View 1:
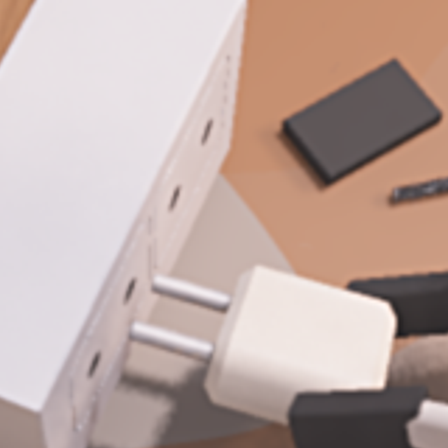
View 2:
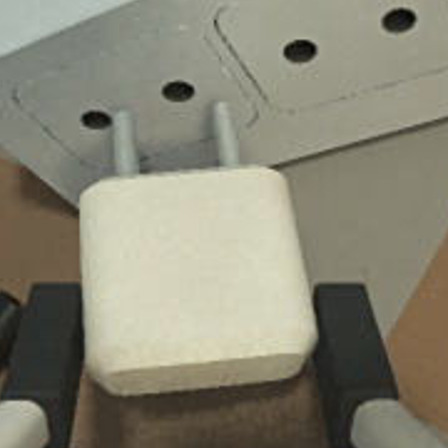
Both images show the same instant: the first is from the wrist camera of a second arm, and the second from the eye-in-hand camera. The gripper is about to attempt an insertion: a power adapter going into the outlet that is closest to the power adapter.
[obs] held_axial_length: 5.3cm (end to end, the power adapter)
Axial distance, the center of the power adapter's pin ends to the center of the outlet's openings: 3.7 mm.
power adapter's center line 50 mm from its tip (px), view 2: (202, 355)
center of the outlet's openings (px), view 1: (112, 327)
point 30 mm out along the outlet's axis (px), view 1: (242, 377)
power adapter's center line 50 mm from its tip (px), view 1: (365, 370)
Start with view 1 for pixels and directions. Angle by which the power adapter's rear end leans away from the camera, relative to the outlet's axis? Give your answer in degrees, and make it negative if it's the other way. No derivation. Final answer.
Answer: 4
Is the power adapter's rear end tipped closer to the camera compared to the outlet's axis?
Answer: no
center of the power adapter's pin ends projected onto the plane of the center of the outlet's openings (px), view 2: (172, 96)
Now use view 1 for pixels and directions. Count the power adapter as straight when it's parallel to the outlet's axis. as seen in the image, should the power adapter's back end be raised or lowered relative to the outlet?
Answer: it should be lowered.
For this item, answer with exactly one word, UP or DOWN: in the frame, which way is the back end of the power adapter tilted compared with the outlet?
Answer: UP
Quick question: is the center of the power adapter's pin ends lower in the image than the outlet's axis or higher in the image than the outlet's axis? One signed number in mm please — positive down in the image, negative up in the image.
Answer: -6.7
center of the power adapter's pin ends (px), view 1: (142, 305)
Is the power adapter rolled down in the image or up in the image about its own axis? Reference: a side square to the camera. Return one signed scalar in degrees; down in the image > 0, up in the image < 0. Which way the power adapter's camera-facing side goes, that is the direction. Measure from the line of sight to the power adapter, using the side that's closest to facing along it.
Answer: 36
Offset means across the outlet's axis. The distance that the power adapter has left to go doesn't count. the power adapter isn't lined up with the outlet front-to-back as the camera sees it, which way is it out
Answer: back, away from the camera
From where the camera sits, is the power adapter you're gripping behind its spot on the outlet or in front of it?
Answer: Behind
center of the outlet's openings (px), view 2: (136, 106)
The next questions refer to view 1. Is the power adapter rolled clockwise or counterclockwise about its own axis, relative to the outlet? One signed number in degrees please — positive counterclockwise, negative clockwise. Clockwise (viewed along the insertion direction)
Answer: -28
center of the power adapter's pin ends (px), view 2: (172, 111)
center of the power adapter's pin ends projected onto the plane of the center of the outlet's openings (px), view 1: (126, 299)
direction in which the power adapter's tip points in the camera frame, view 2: [-0.11, -0.84, 0.53]
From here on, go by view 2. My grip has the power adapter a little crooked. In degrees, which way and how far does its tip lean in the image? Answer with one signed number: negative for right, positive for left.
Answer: 6°
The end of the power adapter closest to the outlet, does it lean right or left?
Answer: It leans left.
